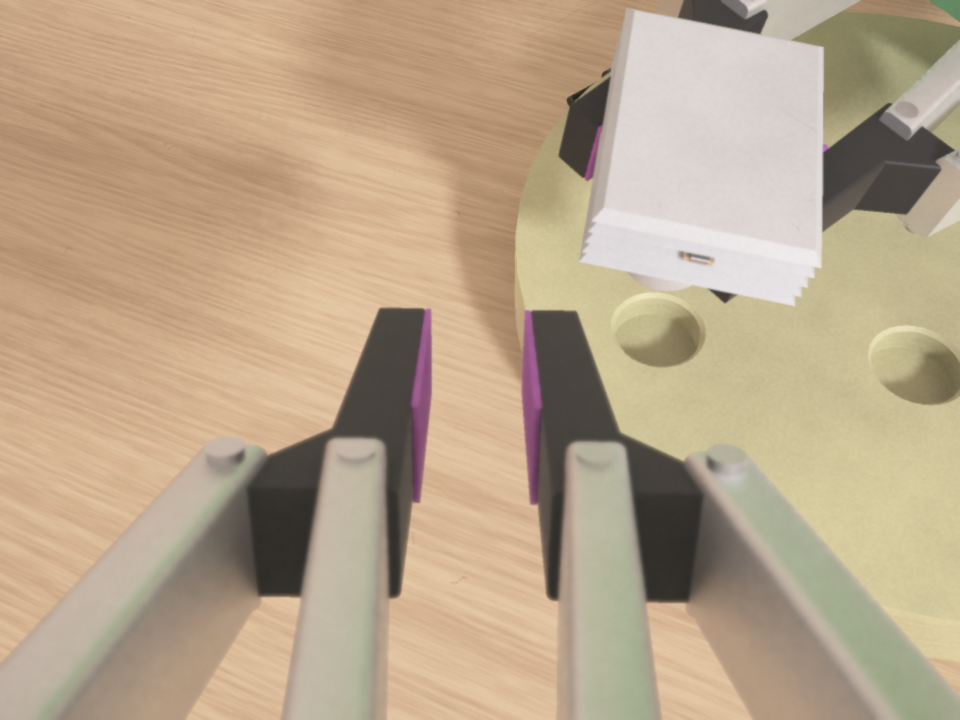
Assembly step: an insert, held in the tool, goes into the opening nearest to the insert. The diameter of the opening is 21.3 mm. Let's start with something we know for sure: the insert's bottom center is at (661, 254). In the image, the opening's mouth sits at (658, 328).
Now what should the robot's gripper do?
Tilt the insert's rear end 7° left and 5° to the far side, pivoting on its bottom. Move the insert 3.0 mm right and 4.1 mm to the far side. Then guide it straight in.
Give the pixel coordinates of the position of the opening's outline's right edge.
(701, 337)
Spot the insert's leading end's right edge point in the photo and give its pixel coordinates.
(704, 266)
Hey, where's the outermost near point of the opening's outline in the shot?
(650, 362)
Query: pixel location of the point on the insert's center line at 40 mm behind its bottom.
(716, 125)
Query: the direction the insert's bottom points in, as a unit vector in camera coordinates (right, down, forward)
[-0.08, 0.48, 0.87]
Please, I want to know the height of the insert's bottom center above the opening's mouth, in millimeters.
31.2 mm
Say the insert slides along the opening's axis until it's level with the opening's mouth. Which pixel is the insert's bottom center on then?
(643, 339)
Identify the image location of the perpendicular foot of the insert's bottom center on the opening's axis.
(677, 243)
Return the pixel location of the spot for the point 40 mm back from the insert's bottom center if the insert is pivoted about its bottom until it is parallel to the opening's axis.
(692, 108)
